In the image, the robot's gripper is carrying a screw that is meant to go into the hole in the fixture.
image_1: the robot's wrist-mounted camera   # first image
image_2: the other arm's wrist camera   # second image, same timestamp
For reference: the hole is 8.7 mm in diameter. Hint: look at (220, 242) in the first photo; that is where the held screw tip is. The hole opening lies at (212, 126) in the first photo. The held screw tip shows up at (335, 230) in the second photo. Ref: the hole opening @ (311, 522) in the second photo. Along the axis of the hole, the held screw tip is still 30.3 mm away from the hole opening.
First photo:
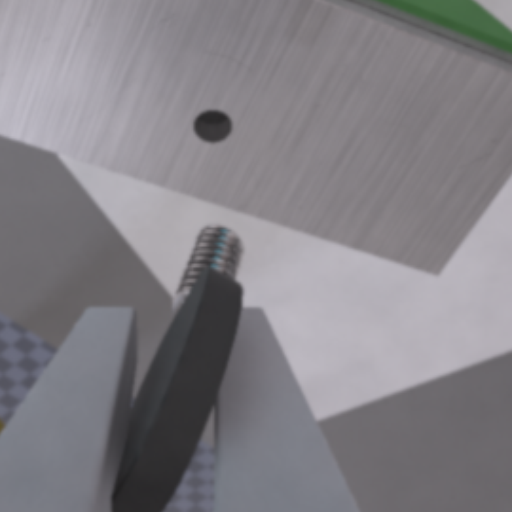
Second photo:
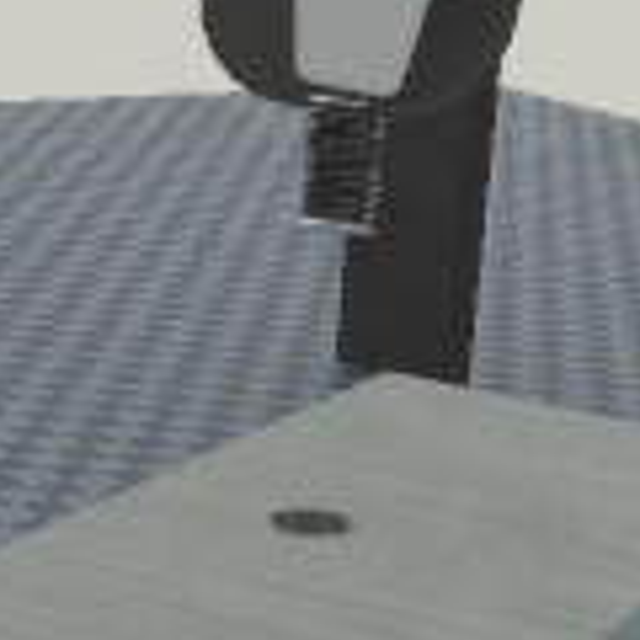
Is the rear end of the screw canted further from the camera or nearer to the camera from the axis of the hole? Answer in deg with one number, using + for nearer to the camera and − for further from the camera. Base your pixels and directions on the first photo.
0
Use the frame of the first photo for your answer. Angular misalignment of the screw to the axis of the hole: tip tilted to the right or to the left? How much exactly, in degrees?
16° right
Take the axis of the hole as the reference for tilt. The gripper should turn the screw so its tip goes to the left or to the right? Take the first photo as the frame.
So the tip goes to the left.
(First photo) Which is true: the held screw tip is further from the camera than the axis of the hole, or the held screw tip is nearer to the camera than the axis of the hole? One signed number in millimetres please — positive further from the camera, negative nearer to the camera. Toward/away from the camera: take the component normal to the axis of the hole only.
0.0
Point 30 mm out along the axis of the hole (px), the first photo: (211, 241)
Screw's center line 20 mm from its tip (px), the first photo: (177, 370)
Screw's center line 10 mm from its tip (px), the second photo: (345, 127)
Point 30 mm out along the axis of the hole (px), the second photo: (336, 230)
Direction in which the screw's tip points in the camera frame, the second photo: [-0.10, 1.00, 0.00]
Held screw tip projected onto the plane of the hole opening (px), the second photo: (310, 527)
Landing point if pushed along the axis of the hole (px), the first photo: (220, 126)
